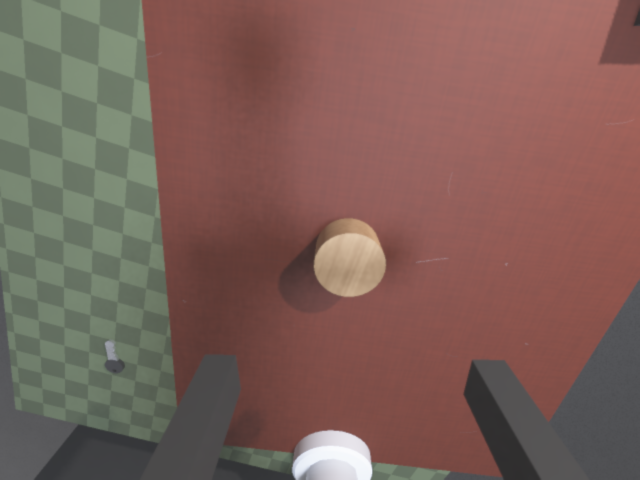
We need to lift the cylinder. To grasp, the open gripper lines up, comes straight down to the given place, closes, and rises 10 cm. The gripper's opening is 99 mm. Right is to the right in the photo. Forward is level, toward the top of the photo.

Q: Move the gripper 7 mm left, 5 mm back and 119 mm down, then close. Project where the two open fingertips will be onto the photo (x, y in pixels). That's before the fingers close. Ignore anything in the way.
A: (272, 260) and (394, 261)

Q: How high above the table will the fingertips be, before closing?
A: 9 mm

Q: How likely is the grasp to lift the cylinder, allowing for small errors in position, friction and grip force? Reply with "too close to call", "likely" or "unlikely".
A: likely
